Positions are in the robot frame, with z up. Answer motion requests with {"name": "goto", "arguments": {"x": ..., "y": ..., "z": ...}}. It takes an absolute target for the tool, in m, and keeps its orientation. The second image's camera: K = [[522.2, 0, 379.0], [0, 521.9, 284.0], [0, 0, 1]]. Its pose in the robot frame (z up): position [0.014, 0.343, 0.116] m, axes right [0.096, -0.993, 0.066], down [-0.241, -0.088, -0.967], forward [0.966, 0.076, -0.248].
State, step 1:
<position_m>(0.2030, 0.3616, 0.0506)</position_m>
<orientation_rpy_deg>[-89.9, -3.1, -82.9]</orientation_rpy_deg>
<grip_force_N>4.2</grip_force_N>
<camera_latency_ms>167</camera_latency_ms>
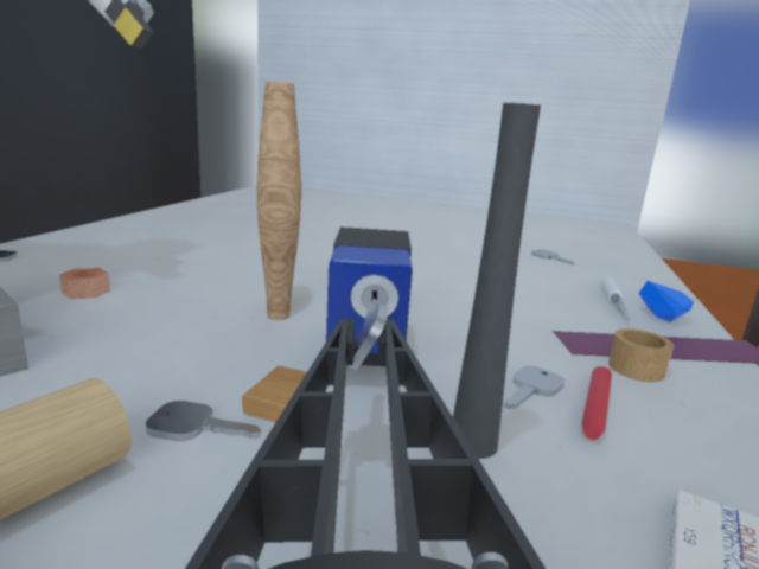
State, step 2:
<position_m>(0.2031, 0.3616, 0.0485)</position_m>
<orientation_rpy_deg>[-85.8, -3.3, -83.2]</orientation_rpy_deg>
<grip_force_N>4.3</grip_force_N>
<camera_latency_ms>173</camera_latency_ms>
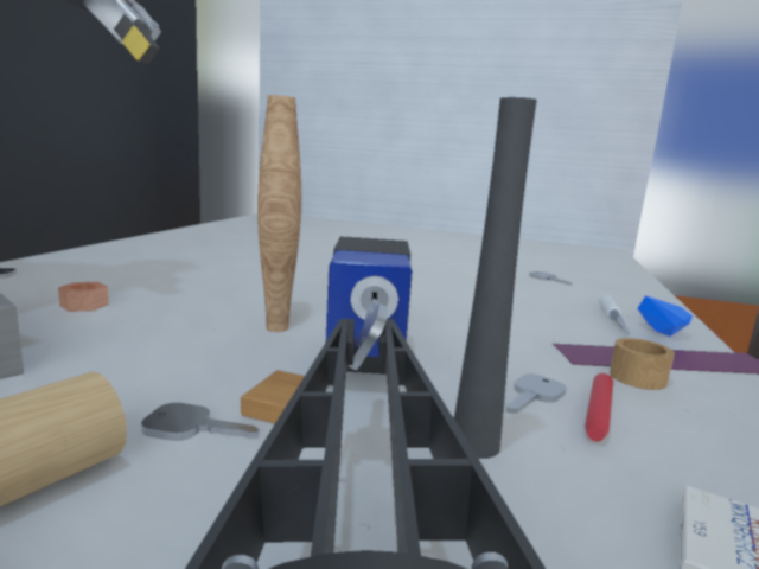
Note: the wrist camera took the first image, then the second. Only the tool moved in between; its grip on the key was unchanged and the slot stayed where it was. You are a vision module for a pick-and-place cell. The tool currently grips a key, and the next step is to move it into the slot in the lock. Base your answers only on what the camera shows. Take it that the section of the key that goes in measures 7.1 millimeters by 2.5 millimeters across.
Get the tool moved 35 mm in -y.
{"name": "goto", "arguments": {"x": 0.2031, "y": 0.3266, "z": 0.0485}}
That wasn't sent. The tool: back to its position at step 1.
{"name": "goto", "arguments": {"x": 0.2030, "y": 0.3616, "z": 0.0506}}
